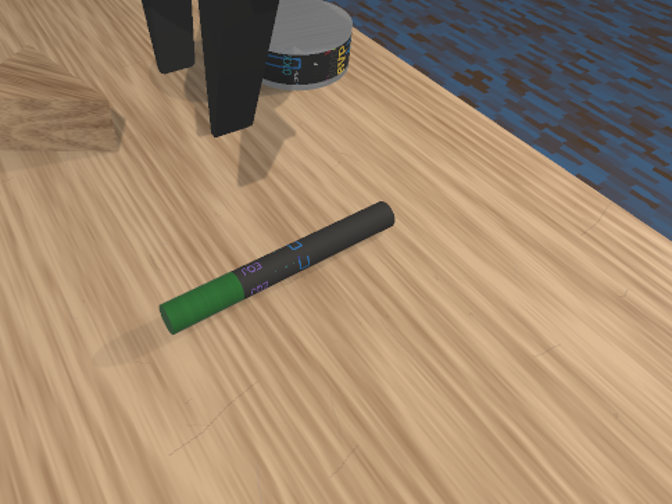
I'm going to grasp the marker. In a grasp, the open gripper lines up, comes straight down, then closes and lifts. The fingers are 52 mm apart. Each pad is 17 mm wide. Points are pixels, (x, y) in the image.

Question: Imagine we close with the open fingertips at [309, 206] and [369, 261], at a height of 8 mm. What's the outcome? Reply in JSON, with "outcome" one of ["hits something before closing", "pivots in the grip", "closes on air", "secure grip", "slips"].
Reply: {"outcome": "secure grip"}
